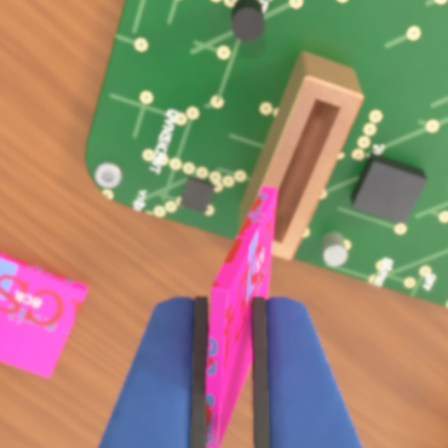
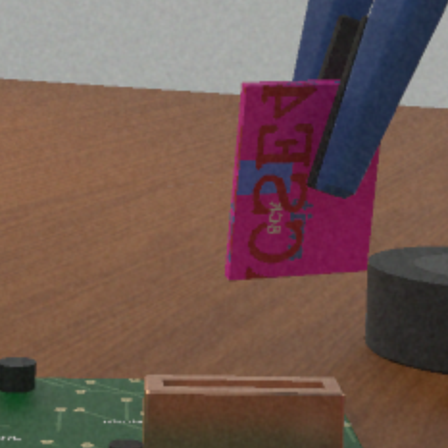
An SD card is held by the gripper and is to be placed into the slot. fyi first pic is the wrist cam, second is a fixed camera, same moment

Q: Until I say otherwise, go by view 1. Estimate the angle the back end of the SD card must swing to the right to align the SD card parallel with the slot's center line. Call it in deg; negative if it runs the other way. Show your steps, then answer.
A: Leading end at (263, 259)
30 mm back along its center line: (218, 365)
If it were straight, that would be at (267, 377)
The difference has a component of 48.4 px to the left
At about 8.04 px/mm, that's 48.4 / 8.04 = 6.0 mm
Its back end leans asin(6.0 / 30) = 12° that way, so its leading end points to the right
Answer: +12

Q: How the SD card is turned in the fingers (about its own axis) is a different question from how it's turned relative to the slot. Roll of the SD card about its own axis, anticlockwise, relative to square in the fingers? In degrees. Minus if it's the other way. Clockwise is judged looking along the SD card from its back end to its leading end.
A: -3

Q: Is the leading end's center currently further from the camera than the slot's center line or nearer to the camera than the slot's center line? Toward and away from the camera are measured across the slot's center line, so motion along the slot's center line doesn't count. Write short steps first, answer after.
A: View 1: leading end at (263, 259), slot at (298, 174)
View 2: leading end at (296, 273), slot at (243, 383)
Let g be the gap along the axis, d the offset away from view 1's camera, and s the offset to the right in view 1
s ≈ -6.5 mm
In view 1 it looks 12.0 mm out along the axis: 0.41 g + 0.91 d + 0.05 s = 12.0
In view 2 it looks 17.3 mm out along the axis: 0.97 g + 0.13 d + 0.22 s = 17.3
Solving: g = 18.6 mm, d = 5.2 mm
Answer: Further

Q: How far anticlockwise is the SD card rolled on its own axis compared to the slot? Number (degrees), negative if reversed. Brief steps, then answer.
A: Across its leading end, its midline runs from (257, 258) to (270, 260)
Matched to the slot, that would run from (257, 256) to (270, 262)
So it's rolled about 16° anticlockwise
Answer: +16

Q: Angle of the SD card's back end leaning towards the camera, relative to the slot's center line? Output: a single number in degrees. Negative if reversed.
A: +4

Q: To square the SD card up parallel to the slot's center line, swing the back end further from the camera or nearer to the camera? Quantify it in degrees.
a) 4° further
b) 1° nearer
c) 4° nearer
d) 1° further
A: a
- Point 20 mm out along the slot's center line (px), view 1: (304, 230)
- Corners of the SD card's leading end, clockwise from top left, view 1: (263, 185), (277, 187), (264, 326), (251, 324)
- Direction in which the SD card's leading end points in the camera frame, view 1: [0.22, -0.49, 0.84]
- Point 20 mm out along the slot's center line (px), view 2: (249, 260)
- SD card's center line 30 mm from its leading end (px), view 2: (314, 94)
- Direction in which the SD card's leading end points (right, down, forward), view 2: [-0.09, 0.98, 0.19]
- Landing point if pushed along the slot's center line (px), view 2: (291, 390)
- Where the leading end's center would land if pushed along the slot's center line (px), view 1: (262, 205)
